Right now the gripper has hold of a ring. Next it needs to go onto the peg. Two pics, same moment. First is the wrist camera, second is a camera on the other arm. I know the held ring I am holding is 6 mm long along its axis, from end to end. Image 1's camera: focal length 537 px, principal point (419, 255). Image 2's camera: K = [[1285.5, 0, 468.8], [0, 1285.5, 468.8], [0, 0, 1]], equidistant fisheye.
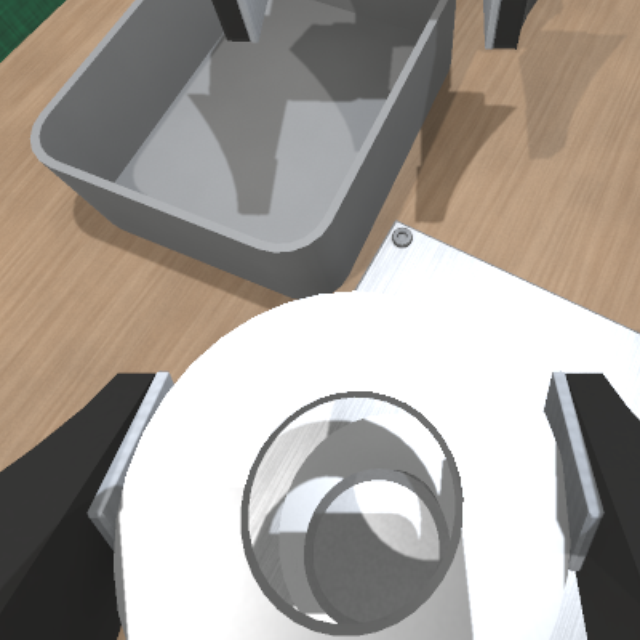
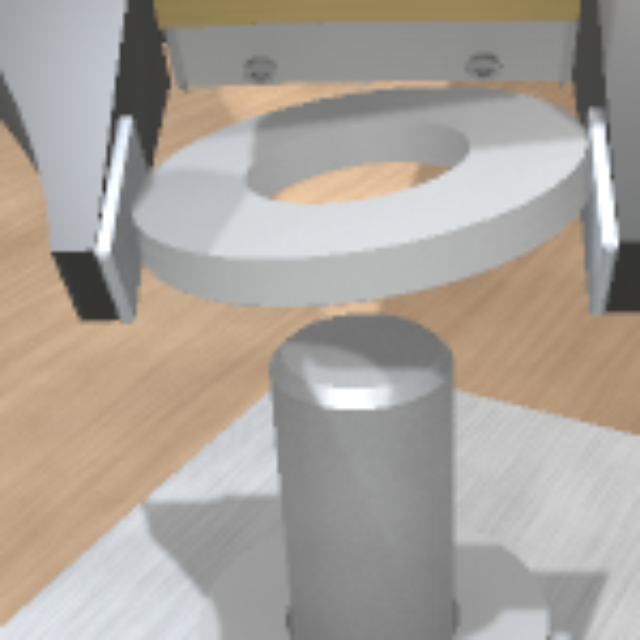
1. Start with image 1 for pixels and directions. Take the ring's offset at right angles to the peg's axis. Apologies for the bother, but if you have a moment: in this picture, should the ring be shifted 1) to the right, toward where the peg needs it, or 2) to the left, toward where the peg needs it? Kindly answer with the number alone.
1
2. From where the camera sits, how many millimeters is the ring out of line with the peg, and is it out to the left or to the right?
1.5 mm, to the left
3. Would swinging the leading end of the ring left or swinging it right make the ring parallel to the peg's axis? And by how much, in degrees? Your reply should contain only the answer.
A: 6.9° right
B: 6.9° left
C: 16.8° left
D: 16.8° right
A
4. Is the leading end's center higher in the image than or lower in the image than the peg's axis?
Higher
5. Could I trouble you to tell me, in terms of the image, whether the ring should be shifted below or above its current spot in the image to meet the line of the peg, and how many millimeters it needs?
Below, 7.9 mm
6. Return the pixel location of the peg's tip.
(376, 548)
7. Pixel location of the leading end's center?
(354, 502)
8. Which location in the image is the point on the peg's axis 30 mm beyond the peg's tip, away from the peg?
(359, 575)
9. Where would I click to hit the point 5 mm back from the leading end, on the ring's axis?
(355, 503)
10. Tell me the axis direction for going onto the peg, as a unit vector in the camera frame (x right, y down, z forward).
[0.00, 0.39, 0.92]
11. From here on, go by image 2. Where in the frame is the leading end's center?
(363, 203)
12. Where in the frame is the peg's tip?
(360, 349)
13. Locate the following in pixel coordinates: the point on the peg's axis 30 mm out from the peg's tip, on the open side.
(353, 144)
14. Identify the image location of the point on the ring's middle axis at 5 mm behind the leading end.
(357, 166)
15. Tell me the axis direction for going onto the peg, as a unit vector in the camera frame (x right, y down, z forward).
[-0.01, 0.83, 0.56]
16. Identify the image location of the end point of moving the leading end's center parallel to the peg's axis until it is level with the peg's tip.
(369, 377)
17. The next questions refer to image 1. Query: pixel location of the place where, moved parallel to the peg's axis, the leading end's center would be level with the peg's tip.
(369, 498)
